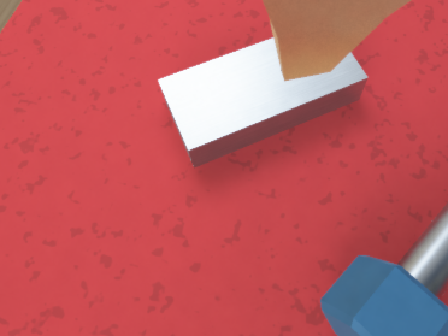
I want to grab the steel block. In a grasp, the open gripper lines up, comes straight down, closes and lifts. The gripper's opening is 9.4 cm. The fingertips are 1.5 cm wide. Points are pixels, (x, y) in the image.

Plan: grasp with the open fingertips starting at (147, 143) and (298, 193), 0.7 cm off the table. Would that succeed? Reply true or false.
false
